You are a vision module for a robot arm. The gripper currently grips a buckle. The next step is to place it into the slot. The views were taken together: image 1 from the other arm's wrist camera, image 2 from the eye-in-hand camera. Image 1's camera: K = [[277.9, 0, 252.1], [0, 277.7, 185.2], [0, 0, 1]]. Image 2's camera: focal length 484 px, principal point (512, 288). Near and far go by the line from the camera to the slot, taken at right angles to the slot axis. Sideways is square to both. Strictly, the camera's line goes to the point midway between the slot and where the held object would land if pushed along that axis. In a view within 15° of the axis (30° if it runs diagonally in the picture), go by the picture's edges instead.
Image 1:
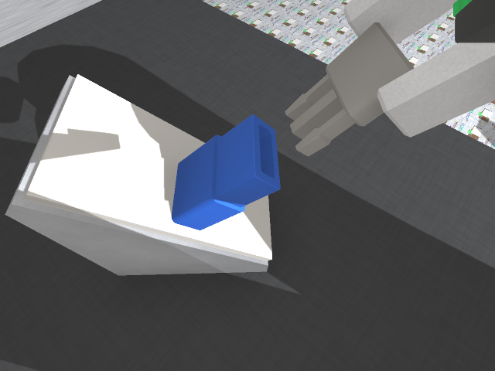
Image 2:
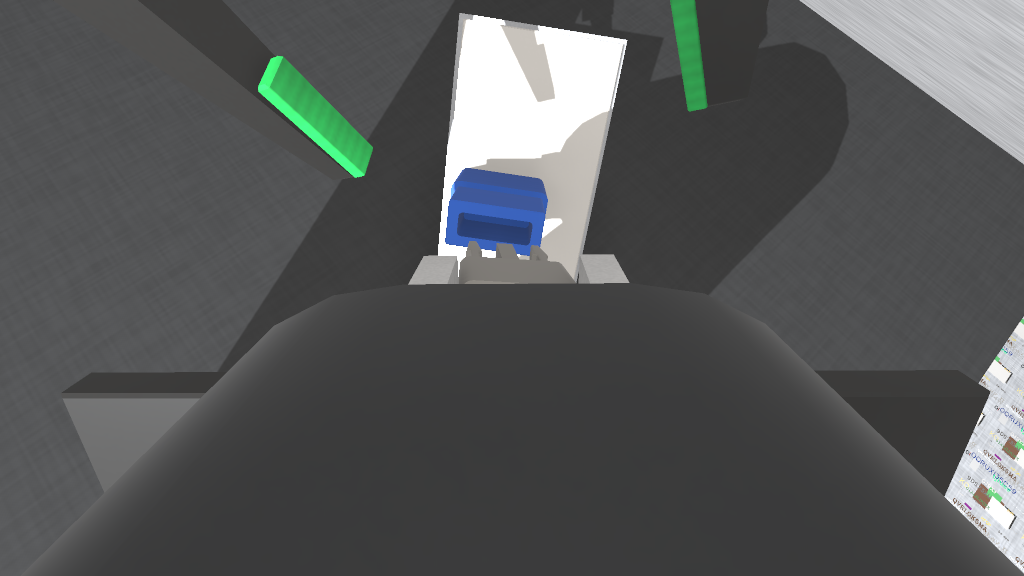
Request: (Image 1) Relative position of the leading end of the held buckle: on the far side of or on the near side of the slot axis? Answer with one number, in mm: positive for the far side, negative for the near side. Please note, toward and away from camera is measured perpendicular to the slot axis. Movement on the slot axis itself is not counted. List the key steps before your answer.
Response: Image 1: tip at (296, 133), slot at (266, 150)
Image 2: tip at (503, 254), slot at (494, 229)
Let g be the gap along the axis, d the offset away from image 1's camera, and s the offset downward in image 1
s ≈ 0.2 mm
In image 1 it looks 13.6 mm out along the axis: 0.86 g + 0.51 d = 13.6
In image 2 it looks 3.8 mm across the axis (right is positive): 0.72 d - 0.69 s = 3.8
Solving: g = 12.6 mm, d = 5.5 mm
Answer: +5.5

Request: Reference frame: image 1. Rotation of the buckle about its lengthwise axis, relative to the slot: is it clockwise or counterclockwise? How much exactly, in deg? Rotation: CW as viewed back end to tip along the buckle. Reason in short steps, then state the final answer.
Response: Across its tip, its midline runs from (290, 129) to (302, 136)
Matched to the slot, that would run from (290, 129) to (302, 137)
So it's rolled about 2° counterclockwise
Answer: 2° counterclockwise

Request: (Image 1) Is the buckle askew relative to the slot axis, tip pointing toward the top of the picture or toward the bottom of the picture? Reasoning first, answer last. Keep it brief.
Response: Tip at (296, 133)
30 mm back along its center line: (363, 79)
If it were straight, that would be at (369, 90)
The difference has a component of 12.3 px toward the top of the picture
At about 3.01 px/mm, that's 12.3 / 3.01 = 4.1 mm
Its back end leans asin(4.1 / 30) = 8° that way, so its tip points toward the bottom of the picture
Answer: Down

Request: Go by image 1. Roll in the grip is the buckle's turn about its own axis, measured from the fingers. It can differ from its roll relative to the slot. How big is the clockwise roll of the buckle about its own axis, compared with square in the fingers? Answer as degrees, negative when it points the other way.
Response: +6
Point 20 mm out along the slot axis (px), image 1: (307, 126)
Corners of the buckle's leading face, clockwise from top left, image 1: (284, 111), (296, 118), (308, 156), (296, 150)
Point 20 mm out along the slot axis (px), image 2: (491, 247)
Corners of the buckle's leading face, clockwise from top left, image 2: (469, 240), (538, 245), (535, 268), (467, 264)
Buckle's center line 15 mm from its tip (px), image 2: (508, 269)
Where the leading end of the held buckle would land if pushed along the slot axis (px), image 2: (504, 242)
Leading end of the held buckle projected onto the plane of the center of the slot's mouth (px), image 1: (272, 147)

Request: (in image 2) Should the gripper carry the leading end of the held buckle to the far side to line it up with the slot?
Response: No

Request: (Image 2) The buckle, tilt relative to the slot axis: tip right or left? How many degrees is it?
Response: 7° left
